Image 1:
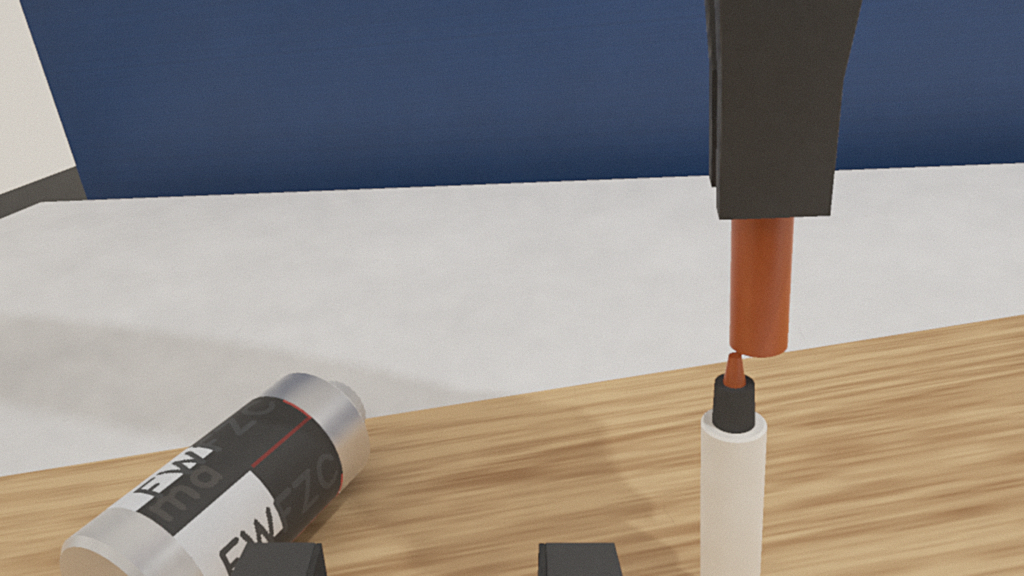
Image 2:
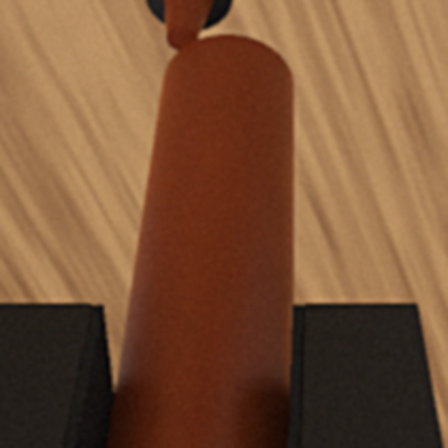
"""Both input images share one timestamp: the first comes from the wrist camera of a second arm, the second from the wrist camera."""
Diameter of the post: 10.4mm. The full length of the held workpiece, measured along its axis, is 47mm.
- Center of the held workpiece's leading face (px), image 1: (758, 344)
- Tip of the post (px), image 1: (735, 355)
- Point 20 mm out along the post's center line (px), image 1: (736, 278)
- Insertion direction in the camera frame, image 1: [0.10, 0.91, 0.40]
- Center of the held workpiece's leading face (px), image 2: (228, 85)
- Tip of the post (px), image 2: (181, 38)
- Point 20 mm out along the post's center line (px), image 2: (157, 179)
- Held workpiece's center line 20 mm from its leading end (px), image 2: (217, 230)
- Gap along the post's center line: 0 mm
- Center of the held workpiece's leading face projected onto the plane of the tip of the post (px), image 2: (228, 84)
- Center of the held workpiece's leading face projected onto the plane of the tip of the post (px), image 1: (758, 345)
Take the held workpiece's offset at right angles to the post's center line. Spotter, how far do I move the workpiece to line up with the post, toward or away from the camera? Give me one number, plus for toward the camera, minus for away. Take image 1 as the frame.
+5 mm
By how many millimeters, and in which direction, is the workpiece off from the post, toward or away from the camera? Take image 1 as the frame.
5 mm away from the camera
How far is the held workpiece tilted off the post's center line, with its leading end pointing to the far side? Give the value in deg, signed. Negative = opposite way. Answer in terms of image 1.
-1
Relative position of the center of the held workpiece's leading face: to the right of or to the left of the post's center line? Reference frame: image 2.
Right
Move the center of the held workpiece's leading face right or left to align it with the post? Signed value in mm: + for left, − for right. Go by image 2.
5
